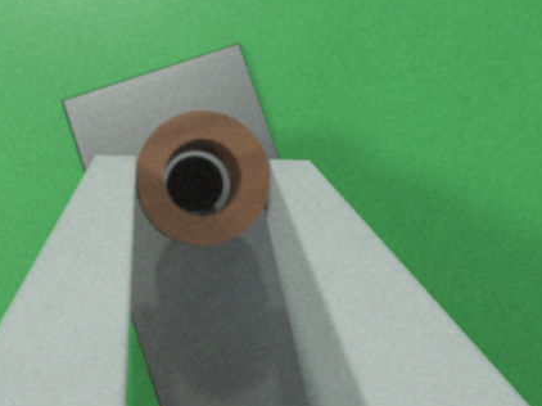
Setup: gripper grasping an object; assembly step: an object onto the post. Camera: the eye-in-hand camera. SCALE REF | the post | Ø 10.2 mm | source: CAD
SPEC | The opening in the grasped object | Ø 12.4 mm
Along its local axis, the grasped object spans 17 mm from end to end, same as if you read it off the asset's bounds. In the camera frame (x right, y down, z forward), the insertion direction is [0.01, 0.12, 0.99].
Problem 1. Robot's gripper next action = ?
It's lined up and straight, so guide it straight on.
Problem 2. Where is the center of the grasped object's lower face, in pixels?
x=195, y=185
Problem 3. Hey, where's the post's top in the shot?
x=195, y=183
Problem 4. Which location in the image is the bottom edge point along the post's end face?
x=195, y=212
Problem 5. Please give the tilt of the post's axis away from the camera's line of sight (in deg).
6
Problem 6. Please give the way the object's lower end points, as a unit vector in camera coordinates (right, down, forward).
[0.02, 0.12, 0.99]
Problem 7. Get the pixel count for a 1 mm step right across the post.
5.5
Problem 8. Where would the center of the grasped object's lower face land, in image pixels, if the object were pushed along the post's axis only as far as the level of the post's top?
x=195, y=185
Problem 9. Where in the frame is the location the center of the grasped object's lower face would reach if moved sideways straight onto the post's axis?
x=195, y=183
